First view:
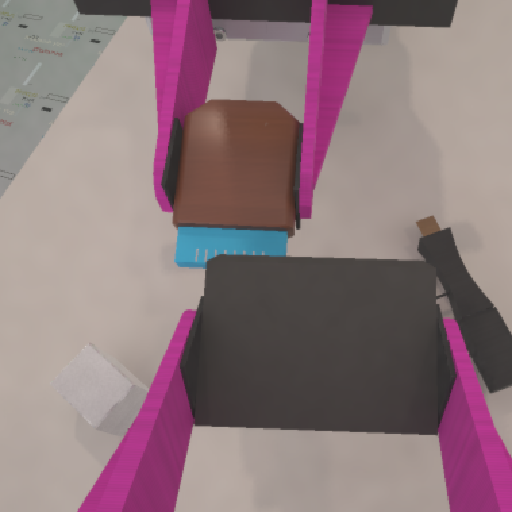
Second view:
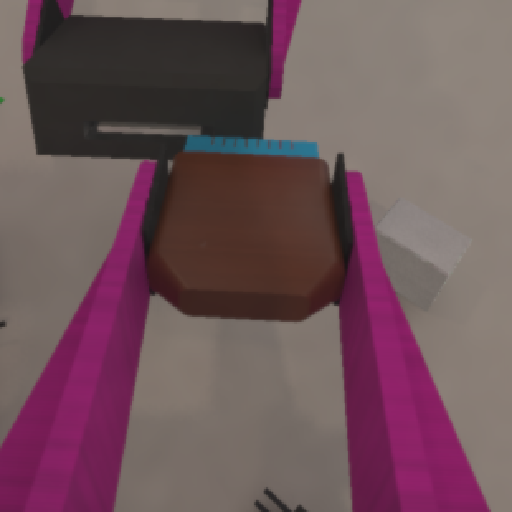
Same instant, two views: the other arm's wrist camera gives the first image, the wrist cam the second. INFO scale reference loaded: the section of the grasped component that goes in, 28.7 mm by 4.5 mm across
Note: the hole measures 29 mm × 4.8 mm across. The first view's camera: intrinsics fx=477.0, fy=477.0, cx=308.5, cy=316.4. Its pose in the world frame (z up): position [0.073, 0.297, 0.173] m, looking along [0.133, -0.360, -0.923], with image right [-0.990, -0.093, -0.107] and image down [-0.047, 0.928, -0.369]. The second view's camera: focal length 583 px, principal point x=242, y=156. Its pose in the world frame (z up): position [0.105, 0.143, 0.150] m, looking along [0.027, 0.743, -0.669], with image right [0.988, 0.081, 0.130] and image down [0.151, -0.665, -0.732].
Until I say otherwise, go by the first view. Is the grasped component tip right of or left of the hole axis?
Left
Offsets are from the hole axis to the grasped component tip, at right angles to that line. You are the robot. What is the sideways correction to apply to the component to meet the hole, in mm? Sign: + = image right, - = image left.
+22.6 mm
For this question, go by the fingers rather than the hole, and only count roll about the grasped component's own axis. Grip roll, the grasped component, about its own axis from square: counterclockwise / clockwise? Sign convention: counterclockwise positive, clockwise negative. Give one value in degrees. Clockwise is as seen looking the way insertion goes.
0
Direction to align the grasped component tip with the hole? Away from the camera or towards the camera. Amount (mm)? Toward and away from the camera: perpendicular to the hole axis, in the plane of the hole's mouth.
Towards, 4.6 mm
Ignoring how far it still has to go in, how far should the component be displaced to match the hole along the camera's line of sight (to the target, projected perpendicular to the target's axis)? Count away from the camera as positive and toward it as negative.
-4.6 mm
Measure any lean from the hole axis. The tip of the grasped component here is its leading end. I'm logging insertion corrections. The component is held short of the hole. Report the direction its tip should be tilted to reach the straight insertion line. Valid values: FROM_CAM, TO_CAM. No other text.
FROM_CAM
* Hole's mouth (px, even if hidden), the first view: x=317, y=269
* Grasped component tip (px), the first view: x=230, y=267
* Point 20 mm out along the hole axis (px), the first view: x=320, y=196
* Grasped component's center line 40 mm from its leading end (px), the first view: x=243, y=130
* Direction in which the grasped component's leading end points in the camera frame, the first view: [-0.06, 0.98, -0.20]
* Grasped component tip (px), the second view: x=251, y=146
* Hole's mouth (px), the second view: x=149, y=132
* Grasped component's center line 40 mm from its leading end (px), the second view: x=245, y=272
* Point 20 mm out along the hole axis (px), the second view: x=132, y=181
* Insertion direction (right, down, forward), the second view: [0.02, -0.51, 0.86]
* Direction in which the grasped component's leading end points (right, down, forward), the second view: [0.04, -0.53, 0.85]
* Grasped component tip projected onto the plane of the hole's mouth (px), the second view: x=252, y=145
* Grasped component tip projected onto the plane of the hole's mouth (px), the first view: x=230, y=269
